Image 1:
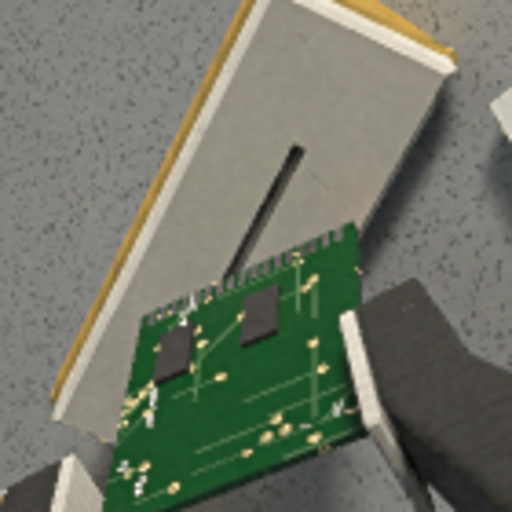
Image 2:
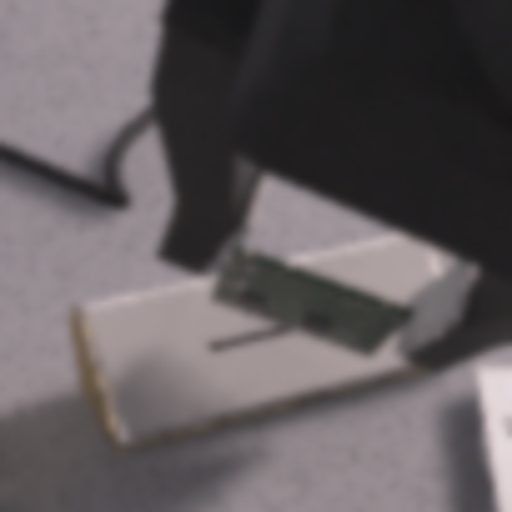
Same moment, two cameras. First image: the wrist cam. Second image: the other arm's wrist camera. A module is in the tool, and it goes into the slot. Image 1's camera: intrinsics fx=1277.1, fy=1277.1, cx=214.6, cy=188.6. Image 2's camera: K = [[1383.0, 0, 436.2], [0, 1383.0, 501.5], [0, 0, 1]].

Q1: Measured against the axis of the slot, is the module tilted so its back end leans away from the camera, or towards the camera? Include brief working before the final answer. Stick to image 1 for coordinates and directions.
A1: Leading end at (247, 272)
30 mm back along its center line: (237, 394)
If it were straight, that would be at (247, 369)
The difference has a component of 27.1 px away from the camera
At about 6.77 px/mm, that's 27.1 / 6.77 = 4.0 mm
Its back end leans asin(4.0 / 30) = 8° that way, so its leading end points towards the camera
=> Away
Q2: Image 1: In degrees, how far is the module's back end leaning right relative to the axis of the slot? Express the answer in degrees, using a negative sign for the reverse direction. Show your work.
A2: Leading end at (247, 272)
30 mm back along its center line: (237, 394)
If it were straight, that would be at (247, 369)
The difference has a component of 10.0 px left
At about 7.68 px/mm, that's 10.0 / 7.68 = 1.3 mm
Its back end leans asin(1.3 / 30) = 2° that way, so its leading end points right
=> -2
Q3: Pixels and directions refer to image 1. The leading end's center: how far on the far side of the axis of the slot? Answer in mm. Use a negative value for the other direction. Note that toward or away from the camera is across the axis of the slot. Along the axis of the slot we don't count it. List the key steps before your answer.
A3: Image 1: leading end at (247, 272), slot at (245, 248)
Image 2: leading end at (291, 327), slot at (289, 328)
Let g be the gap along the axis, d the offset away from image 1's camera, and s the offset to the right in image 1
s ≈ 0.3 mm
In image 1 it looks 3.7 mm out along the axis: 0.4 g + 0.92 d = 3.7
In image 2 it looks 0.6 mm out along the axis: 0.34 g - 0.94 d - 0.05 s = 0.6
Solving: g = 5.9 mm, d = 1.5 mm
=> 1.5
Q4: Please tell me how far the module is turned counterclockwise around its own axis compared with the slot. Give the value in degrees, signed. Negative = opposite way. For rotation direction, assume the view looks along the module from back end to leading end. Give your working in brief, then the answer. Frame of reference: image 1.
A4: Across its leading end, its midline runs from (145, 319) to (355, 224)
Matched to the slot, that would run from (196, 359) to (302, 178)
So it's rolled about 35° clockwise
=> -35
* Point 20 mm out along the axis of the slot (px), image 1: (245, 304)
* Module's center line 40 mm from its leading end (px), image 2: (316, 288)
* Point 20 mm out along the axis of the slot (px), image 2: (312, 305)
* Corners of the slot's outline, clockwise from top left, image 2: (207, 342), (364, 304), (367, 314), (210, 352)
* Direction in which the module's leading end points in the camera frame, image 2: [-0.22, 0.06, 0.97]
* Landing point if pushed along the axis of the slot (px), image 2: (285, 333)
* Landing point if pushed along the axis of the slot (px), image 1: (247, 257)
